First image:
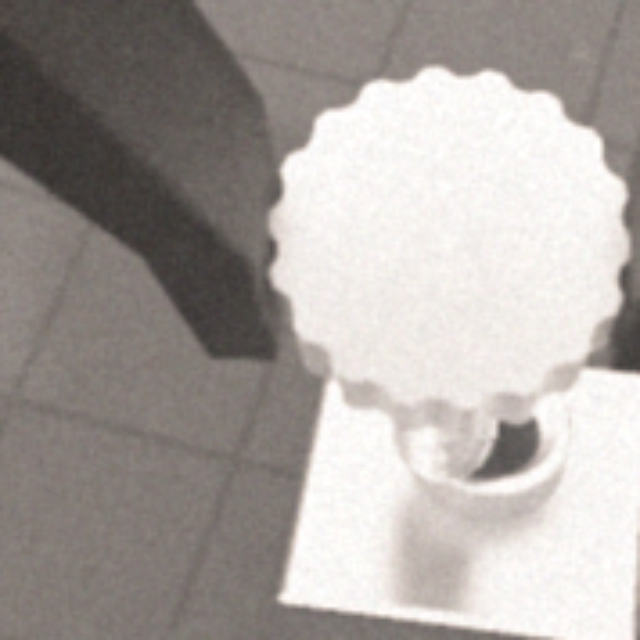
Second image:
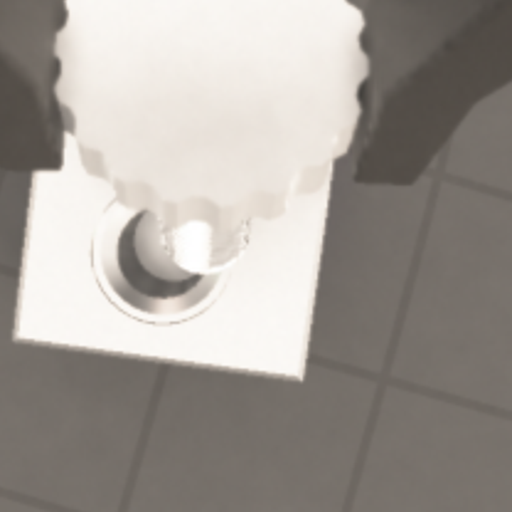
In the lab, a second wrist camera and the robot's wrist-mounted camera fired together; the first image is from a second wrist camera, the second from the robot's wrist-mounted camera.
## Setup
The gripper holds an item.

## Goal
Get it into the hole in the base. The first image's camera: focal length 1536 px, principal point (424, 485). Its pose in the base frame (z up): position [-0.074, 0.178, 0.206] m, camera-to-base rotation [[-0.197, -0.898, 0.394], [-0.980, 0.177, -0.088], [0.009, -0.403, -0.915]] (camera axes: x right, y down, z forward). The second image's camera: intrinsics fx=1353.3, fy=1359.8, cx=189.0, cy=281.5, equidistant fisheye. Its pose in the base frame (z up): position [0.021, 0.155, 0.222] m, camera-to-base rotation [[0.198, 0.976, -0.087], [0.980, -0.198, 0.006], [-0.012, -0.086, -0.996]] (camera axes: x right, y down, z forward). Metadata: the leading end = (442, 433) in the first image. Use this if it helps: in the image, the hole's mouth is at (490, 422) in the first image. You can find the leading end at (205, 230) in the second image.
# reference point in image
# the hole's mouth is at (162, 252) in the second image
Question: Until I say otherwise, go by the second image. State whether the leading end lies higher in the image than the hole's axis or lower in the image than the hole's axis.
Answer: higher
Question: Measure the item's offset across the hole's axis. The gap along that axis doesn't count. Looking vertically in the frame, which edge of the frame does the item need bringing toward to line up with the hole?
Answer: The bottom edge
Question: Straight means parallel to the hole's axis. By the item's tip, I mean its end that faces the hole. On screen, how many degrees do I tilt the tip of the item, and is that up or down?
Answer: 19°, up
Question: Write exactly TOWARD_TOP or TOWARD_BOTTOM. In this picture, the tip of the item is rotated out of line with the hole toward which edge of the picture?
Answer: TOWARD_BOTTOM
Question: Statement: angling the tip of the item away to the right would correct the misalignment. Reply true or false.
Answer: true
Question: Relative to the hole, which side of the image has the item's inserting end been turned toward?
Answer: Left
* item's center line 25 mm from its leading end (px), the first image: (445, 361)
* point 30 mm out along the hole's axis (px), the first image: (510, 247)
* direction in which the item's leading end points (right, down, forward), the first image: [0.00, 0.25, 0.97]
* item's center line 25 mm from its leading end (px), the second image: (207, 166)
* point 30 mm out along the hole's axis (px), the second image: (147, 267)
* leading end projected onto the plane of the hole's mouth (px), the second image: (205, 229)
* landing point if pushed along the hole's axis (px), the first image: (442, 442)
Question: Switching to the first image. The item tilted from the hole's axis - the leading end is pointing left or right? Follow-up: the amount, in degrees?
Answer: 0°
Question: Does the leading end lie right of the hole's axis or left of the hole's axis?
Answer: left
